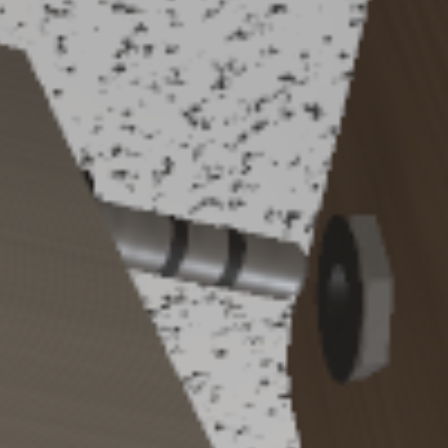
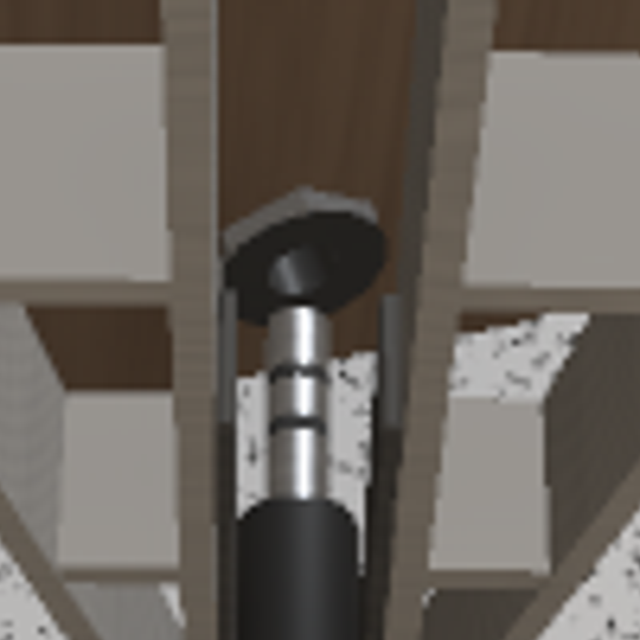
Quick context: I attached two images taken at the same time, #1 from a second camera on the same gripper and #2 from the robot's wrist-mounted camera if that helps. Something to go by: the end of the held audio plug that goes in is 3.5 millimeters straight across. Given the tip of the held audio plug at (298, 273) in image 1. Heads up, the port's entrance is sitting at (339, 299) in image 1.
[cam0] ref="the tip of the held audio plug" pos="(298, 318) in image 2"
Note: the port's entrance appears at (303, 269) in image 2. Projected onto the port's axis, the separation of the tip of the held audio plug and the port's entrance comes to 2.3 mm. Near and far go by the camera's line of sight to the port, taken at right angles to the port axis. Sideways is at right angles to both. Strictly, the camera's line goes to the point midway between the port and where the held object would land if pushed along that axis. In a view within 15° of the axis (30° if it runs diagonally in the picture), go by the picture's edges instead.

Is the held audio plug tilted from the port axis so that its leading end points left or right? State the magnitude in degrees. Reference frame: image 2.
Right, 17 deg
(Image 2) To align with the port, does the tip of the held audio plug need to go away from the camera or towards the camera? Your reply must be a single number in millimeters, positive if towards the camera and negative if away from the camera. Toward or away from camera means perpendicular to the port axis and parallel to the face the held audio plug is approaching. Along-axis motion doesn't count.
1.1
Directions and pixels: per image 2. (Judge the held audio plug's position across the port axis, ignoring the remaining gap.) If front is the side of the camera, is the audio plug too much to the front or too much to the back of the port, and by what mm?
Too much to the back, 1.1 mm.
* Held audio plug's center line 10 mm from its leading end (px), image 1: (137, 239)
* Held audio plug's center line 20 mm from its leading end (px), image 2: (296, 622)
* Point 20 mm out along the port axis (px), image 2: (411, 551)
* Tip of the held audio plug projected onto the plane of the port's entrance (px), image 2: (286, 288)
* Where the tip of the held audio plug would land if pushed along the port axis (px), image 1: (337, 271)
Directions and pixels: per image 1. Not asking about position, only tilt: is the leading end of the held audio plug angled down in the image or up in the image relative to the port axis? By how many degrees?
Down, 13 deg
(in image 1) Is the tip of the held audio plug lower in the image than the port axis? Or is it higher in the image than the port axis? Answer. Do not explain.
Higher
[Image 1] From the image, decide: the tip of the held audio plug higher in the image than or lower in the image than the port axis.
Higher
